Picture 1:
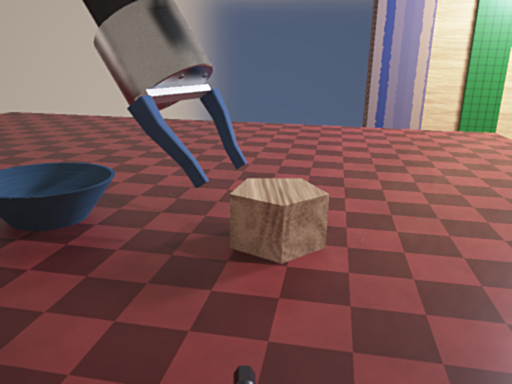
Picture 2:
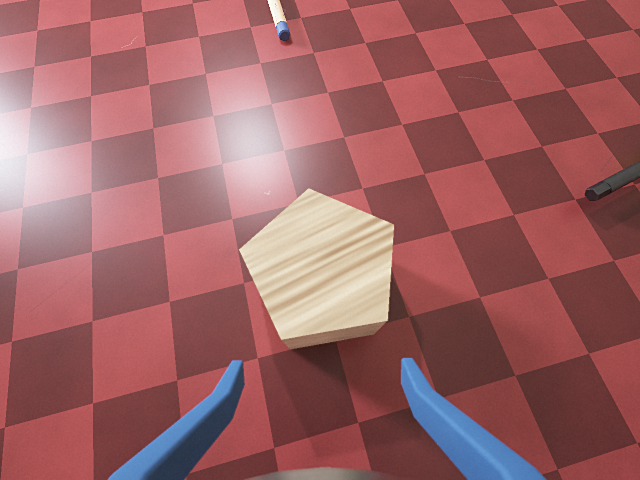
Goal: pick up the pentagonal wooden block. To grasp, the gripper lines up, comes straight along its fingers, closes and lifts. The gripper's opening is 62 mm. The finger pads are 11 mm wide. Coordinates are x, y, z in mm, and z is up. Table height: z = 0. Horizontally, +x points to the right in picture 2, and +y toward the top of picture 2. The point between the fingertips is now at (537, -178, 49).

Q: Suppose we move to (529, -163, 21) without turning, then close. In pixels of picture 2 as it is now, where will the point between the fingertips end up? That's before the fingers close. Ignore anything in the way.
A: (307, 342)

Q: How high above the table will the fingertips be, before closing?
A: 21 mm

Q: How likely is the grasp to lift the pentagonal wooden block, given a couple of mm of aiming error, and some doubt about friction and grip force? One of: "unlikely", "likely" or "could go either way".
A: unlikely

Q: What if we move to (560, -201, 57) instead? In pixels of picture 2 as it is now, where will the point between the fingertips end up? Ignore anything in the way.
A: (389, 444)
